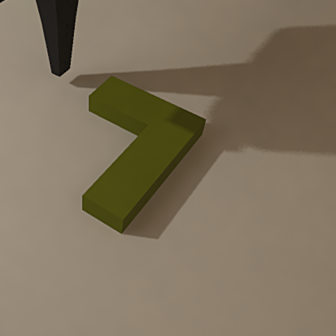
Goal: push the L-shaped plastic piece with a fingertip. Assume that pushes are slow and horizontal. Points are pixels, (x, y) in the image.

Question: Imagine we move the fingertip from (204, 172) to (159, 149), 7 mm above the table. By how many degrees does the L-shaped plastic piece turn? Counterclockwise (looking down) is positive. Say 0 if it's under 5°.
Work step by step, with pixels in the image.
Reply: In the image, it goes mostly left.
The center of mass is at (140, 142).
The push's line passes through the center of mass.
Pushing left, through the center of mass, slides it with almost no turn.
Answer: 0
